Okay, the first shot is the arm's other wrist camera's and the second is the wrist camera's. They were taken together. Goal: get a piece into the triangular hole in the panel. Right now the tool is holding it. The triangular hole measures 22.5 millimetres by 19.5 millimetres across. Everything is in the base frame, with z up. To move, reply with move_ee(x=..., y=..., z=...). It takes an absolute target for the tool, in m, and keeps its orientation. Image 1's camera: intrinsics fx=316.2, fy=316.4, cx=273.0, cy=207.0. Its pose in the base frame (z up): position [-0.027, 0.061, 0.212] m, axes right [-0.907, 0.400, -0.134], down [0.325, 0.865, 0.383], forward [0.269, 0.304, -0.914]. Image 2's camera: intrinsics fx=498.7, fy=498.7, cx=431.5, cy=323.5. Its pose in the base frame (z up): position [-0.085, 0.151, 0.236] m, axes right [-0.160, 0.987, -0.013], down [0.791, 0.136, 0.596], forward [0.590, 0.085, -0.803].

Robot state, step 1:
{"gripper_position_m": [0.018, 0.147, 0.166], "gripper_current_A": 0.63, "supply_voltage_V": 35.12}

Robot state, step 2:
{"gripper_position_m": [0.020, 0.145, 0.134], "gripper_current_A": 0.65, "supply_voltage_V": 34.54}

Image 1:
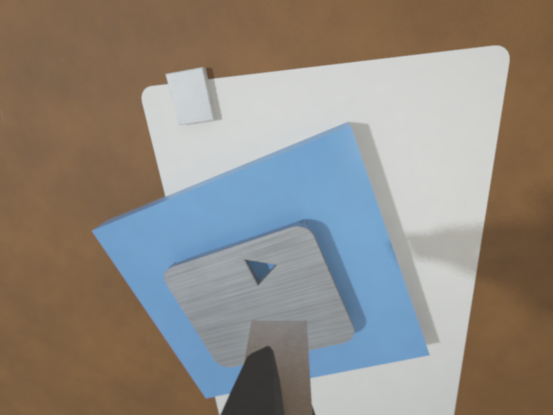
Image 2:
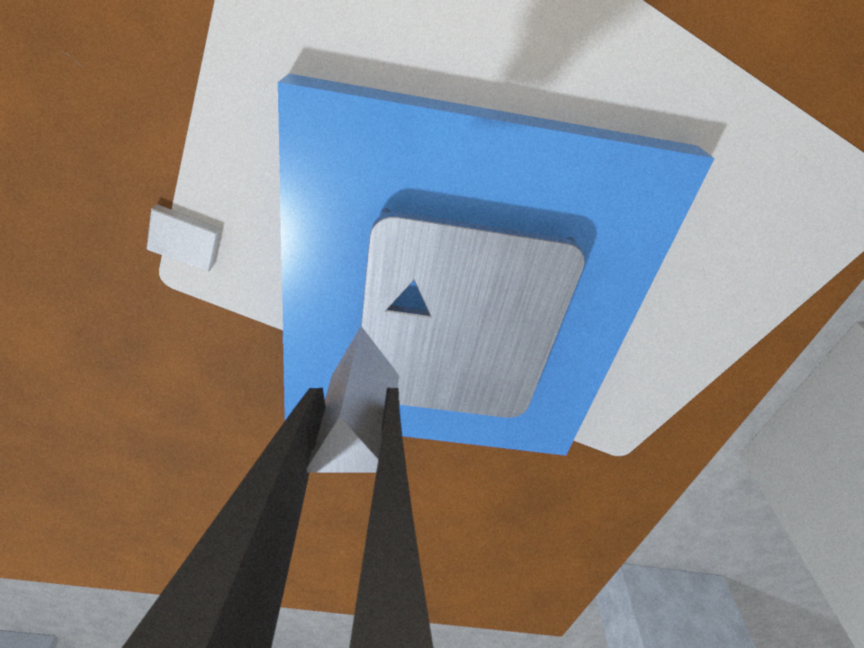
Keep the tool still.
move_ee(x=0.020, y=0.145, z=0.134)
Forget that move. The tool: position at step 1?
[0.018, 0.147, 0.166]
